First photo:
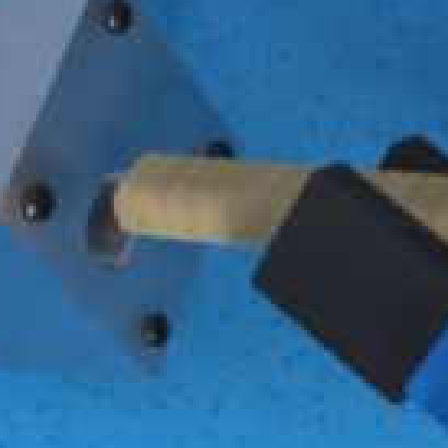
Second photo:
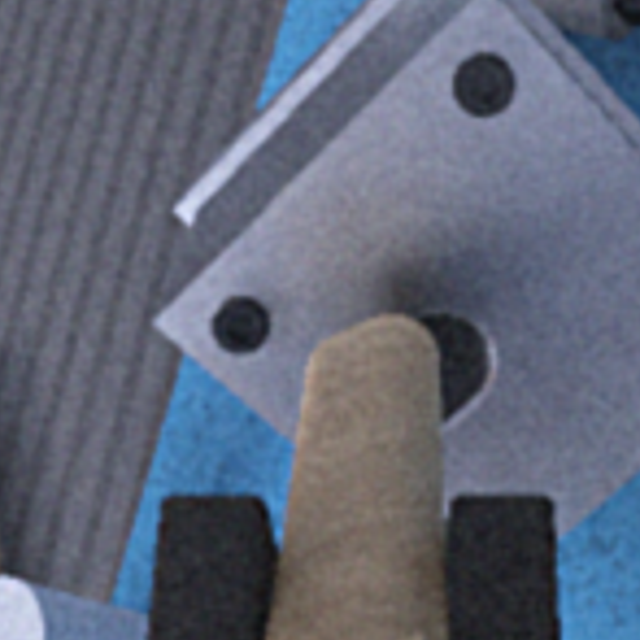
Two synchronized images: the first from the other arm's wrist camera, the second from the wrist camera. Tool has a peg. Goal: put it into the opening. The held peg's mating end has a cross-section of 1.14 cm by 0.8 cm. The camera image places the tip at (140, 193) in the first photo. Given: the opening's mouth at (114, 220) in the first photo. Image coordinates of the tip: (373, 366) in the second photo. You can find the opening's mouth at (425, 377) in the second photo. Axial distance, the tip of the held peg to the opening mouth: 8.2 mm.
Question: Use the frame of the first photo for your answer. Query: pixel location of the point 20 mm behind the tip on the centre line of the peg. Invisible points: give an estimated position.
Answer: (277, 206)

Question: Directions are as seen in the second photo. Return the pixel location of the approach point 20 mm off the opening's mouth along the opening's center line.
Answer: (438, 476)

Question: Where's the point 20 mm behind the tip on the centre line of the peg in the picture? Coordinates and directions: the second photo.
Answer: (365, 492)

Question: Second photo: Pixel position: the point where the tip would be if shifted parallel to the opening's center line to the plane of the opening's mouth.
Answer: (371, 332)

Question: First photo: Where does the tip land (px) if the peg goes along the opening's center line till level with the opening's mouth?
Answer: (89, 193)

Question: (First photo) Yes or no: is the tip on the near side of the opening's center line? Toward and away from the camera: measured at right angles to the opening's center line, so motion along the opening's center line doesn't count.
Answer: Yes

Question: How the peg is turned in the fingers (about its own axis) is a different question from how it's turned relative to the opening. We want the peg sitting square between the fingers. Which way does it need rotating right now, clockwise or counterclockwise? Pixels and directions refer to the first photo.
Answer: It needs rotating clockwise, by 24.9°.

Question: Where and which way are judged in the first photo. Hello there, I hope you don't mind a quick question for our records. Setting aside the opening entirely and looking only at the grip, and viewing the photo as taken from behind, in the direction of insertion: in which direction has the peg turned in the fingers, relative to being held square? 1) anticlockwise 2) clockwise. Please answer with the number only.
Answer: 1

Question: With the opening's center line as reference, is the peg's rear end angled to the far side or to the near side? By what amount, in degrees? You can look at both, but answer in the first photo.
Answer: 1.5 deg to the near side

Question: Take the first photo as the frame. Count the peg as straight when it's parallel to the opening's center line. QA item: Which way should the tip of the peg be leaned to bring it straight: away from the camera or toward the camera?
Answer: The tip should be leaned 1.5° toward the camera.

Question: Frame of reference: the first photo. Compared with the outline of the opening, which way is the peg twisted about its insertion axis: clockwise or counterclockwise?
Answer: It's twisted clockwise.

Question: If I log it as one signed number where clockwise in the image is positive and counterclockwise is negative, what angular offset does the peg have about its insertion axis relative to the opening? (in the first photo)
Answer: 19.3°

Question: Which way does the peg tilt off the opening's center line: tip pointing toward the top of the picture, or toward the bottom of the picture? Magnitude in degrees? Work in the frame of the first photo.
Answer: 4.8 deg up

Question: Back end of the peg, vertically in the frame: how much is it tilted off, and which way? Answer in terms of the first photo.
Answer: 4.8°, down

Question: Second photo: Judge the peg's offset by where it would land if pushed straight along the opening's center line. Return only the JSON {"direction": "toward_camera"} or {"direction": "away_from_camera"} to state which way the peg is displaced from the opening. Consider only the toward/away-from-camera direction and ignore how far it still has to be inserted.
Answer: {"direction": "toward_camera"}

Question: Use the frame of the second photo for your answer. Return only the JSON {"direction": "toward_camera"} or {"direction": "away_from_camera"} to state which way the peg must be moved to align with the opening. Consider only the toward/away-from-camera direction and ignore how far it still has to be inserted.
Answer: {"direction": "away_from_camera"}
